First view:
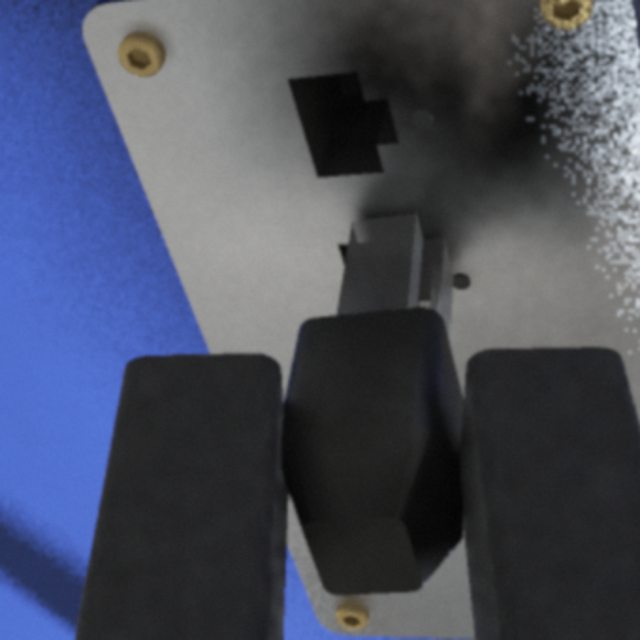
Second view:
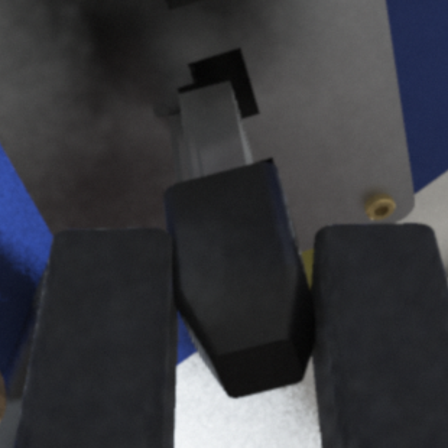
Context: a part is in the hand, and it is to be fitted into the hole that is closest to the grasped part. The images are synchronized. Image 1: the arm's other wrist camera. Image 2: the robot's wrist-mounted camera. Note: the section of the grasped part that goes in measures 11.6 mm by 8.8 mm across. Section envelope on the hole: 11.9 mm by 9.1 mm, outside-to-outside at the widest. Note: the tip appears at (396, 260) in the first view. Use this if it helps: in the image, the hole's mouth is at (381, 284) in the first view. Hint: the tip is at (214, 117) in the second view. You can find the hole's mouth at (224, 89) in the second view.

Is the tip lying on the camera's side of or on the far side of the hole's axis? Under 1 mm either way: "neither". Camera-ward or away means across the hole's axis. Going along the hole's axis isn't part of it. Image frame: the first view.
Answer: camera's side
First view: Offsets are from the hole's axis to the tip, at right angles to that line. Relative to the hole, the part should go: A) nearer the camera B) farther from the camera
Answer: B
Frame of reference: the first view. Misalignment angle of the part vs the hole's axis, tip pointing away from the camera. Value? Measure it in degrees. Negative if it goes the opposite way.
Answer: +3
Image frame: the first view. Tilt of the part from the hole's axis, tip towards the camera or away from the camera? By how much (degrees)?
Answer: 3 degrees away
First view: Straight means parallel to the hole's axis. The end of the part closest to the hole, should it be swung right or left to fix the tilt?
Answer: It should be swung right.
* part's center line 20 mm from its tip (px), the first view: (379, 409)
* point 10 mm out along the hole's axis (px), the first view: (367, 355)
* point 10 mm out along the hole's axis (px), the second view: (241, 144)
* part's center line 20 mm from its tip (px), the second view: (236, 244)
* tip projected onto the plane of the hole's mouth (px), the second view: (213, 114)
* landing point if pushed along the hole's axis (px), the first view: (396, 257)
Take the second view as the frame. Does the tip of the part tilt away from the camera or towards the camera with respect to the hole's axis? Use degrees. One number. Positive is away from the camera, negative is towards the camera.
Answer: -1
